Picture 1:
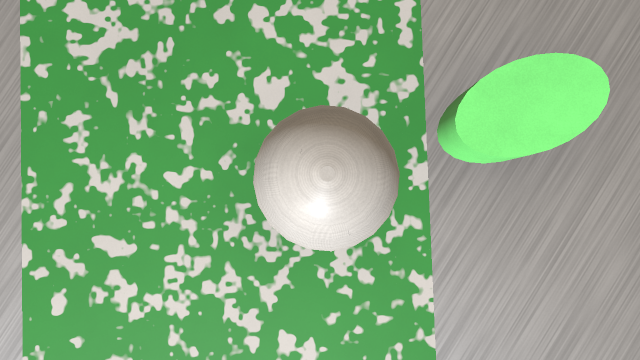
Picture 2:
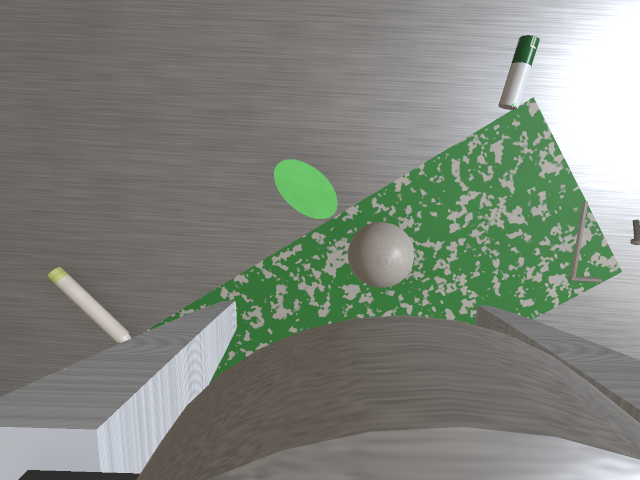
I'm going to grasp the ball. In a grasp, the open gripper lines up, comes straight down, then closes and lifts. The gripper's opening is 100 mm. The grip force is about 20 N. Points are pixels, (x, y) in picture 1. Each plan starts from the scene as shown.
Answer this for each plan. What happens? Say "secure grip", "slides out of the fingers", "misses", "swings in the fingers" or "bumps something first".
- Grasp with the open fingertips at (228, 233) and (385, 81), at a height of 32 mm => secure grip
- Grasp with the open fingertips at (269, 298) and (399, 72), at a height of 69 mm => misses
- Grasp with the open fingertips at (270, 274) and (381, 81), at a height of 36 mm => secure grip
